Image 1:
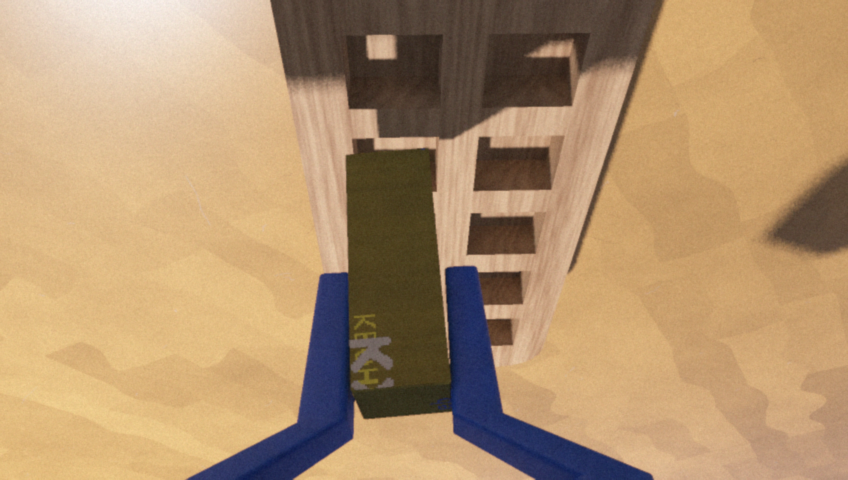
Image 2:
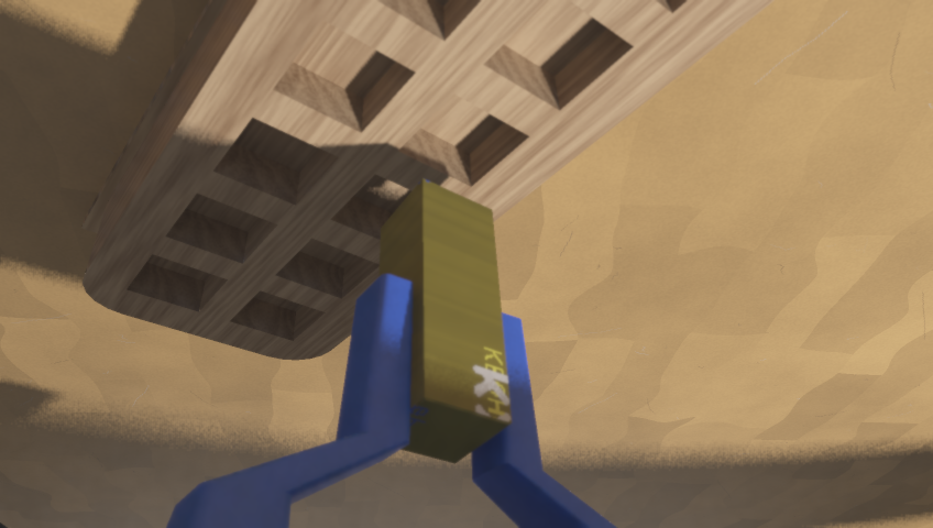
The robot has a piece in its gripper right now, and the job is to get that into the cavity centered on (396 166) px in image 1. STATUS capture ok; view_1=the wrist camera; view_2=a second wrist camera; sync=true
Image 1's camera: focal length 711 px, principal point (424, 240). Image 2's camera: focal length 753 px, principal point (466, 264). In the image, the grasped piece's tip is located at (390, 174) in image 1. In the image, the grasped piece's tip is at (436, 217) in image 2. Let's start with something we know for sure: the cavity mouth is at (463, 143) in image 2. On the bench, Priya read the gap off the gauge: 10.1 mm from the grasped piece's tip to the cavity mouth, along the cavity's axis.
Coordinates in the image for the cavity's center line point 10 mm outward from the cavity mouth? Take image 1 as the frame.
(396, 205)
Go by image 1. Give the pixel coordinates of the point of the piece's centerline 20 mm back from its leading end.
(396, 271)
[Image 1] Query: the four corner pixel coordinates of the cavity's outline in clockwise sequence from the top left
(351, 138), (439, 137), (436, 191), (357, 193)
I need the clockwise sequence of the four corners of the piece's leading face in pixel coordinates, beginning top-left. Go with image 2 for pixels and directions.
(422, 177), (492, 208), (448, 254), (380, 227)
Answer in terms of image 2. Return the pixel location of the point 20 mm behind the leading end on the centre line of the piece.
(438, 307)
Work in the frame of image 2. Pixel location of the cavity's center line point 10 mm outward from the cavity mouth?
(465, 186)
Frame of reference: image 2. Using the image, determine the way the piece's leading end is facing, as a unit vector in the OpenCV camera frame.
[-0.04, -0.76, 0.65]
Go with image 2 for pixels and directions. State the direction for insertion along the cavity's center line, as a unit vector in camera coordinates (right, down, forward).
[-0.03, -0.82, 0.57]
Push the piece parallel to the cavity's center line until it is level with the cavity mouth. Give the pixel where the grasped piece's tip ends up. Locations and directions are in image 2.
(435, 175)
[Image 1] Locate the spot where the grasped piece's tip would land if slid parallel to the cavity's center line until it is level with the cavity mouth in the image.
(390, 133)
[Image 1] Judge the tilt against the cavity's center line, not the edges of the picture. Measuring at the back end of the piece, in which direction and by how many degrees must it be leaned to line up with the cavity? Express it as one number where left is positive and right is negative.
+3°
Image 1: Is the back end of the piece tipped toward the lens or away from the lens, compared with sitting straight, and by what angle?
Away from the lens, 5°
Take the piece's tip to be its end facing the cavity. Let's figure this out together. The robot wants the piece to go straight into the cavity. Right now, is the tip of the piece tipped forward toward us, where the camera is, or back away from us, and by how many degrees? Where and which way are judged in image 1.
Forward toward us, 5 degrees.
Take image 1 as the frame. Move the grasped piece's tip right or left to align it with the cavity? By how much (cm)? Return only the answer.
0.11 cm right
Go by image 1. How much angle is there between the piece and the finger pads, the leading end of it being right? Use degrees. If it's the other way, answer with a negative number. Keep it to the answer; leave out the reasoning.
-2
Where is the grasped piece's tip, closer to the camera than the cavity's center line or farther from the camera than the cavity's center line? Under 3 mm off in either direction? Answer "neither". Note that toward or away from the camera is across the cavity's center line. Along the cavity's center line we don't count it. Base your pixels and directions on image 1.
Closer
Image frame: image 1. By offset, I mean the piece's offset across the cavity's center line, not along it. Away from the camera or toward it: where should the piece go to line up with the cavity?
Away from it
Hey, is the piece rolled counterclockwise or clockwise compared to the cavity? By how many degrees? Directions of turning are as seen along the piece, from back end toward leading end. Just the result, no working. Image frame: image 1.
4 deg counterclockwise
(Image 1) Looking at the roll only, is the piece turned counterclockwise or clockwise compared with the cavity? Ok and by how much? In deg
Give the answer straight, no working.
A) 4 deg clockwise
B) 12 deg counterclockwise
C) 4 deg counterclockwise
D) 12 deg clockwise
C
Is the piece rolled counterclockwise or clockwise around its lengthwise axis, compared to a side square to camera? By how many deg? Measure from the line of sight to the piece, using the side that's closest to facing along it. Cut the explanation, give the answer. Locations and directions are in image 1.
3 deg counterclockwise
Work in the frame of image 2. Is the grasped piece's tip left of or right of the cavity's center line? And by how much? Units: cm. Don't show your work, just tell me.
0.51 cm left
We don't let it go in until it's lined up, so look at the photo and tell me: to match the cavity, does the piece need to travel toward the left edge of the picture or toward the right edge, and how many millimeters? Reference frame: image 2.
Toward the right edge, 5.1 mm
